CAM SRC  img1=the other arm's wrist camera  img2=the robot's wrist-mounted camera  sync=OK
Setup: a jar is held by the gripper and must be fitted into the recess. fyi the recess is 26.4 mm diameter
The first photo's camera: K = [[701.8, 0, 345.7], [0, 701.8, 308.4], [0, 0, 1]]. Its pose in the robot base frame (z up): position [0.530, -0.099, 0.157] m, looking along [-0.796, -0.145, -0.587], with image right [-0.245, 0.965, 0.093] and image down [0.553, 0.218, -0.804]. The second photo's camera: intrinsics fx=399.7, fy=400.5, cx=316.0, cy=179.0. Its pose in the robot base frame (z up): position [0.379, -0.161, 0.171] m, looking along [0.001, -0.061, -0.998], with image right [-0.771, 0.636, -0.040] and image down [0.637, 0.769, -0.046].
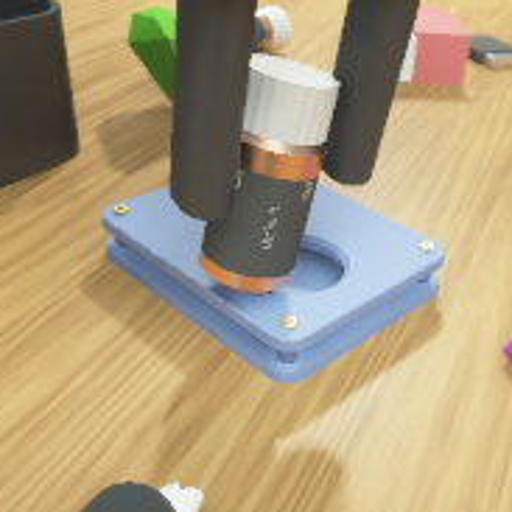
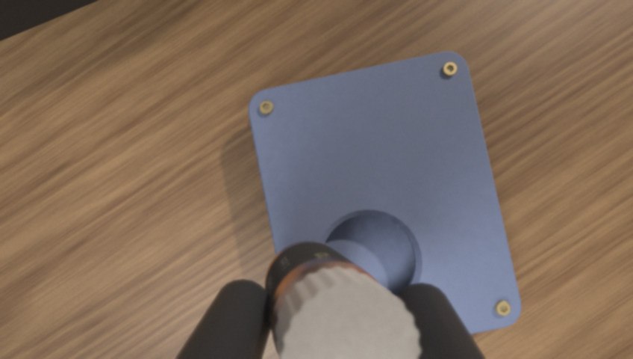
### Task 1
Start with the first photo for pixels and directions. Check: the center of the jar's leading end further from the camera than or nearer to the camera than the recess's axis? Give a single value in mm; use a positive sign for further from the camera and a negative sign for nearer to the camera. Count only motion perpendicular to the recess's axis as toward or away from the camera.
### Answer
-12.8
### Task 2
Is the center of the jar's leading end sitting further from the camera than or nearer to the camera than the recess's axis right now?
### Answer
Nearer
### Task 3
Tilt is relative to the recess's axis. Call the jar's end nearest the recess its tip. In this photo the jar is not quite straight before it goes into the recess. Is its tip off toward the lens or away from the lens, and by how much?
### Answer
Toward the lens, 6°
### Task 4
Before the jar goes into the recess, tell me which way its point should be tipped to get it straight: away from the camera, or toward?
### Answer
Away
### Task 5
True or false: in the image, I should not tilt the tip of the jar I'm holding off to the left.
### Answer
True
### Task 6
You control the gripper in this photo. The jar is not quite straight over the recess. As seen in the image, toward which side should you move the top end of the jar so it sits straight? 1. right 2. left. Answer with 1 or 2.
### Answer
2
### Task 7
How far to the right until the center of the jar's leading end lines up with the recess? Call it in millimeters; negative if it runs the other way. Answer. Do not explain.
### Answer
12.0
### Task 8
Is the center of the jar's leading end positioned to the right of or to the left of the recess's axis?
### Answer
Left
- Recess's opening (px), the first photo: (293, 261)
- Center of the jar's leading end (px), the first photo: (244, 274)
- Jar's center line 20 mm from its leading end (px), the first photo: (261, 197)
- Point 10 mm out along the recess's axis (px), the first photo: (295, 227)
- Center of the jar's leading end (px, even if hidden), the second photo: (306, 281)
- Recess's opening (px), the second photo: (368, 263)
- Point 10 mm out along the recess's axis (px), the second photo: (372, 269)
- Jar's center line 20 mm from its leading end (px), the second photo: (319, 301)
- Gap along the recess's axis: 3.8 mm
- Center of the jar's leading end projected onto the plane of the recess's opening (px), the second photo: (307, 278)
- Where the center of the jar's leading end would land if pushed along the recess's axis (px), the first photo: (244, 287)
